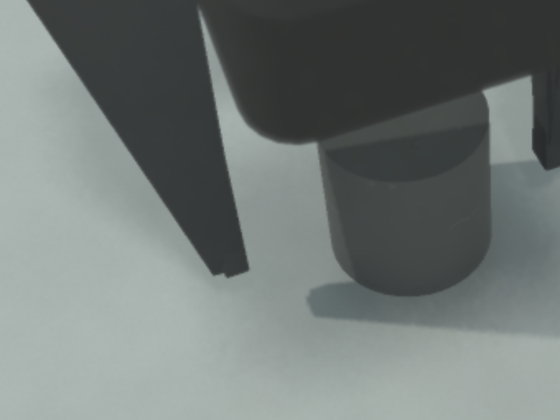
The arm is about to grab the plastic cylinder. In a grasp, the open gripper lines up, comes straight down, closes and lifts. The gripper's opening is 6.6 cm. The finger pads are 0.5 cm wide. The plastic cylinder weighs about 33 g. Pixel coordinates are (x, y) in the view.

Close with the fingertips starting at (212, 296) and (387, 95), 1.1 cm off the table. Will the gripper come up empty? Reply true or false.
true
